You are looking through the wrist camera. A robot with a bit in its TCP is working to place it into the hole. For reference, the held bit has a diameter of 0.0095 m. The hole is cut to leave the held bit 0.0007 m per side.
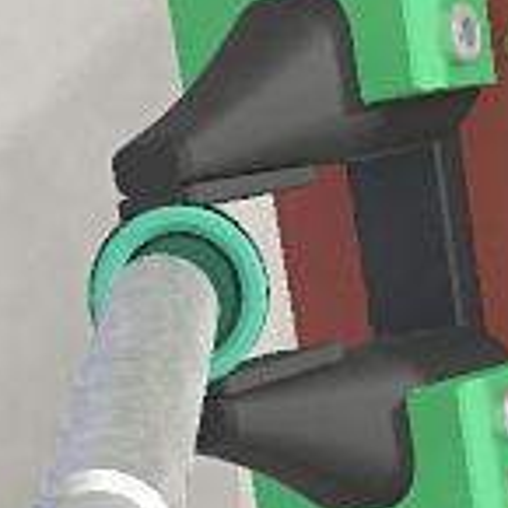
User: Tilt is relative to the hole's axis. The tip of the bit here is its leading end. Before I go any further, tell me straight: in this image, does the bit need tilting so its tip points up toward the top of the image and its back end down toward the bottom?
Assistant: No
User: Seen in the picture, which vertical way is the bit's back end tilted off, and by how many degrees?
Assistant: Down, 18°
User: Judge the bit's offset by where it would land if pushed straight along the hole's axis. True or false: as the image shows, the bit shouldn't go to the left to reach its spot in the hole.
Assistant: True
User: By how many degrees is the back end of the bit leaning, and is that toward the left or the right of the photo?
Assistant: 5°, toward the left.
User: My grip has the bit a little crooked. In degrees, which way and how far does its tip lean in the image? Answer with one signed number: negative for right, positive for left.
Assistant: -5°
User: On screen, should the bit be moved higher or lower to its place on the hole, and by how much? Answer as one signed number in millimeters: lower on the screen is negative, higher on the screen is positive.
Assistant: +0.7 mm
